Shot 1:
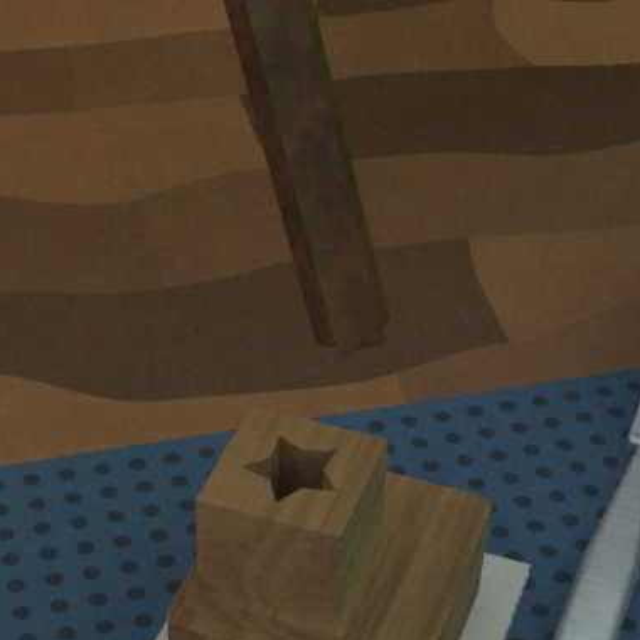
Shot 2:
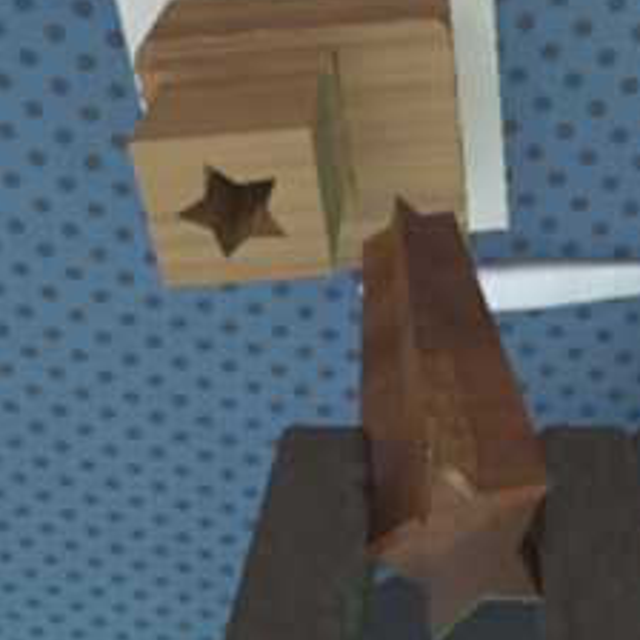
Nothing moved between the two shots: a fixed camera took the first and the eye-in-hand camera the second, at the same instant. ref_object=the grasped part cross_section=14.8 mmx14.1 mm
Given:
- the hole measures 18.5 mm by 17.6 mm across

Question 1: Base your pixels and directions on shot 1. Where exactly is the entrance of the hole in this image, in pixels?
[294, 468]
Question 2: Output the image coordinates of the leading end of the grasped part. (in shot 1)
[356, 340]
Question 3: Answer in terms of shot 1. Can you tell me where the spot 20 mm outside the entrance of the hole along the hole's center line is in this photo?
[296, 382]
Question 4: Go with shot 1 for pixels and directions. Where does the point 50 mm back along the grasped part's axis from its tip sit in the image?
[291, 85]
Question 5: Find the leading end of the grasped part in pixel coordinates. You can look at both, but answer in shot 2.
[413, 239]
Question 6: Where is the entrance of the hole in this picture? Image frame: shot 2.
[234, 211]
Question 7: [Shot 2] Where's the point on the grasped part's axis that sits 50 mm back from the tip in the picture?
[431, 349]
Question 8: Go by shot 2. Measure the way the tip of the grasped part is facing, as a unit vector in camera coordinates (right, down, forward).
[-0.08, -0.17, 0.98]
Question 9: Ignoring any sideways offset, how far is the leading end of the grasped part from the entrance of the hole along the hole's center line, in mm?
9 mm
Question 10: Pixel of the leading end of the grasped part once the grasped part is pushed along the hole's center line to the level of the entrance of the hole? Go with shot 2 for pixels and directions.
[414, 208]
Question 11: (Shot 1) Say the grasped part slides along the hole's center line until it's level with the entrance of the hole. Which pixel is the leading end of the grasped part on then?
[353, 379]
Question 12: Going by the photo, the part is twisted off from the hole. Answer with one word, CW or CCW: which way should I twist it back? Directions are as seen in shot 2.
CCW
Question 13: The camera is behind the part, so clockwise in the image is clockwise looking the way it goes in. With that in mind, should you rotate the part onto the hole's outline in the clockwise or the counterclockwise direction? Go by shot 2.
Rotate it in the counterclockwise direction.
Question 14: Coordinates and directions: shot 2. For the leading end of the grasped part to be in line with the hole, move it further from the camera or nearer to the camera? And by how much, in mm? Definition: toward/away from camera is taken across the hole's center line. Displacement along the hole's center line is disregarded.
further, 6 mm
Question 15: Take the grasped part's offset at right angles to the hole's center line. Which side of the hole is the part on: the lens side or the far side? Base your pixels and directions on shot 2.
the lens side
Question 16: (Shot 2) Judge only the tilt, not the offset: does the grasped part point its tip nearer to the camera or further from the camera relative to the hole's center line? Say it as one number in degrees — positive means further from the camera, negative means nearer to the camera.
+19
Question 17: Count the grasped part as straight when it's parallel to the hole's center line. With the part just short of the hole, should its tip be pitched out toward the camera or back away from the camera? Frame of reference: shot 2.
Out toward the camera
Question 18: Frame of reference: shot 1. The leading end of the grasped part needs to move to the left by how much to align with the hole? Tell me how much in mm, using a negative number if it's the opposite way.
+10
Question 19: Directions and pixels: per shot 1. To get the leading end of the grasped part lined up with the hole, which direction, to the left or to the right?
left
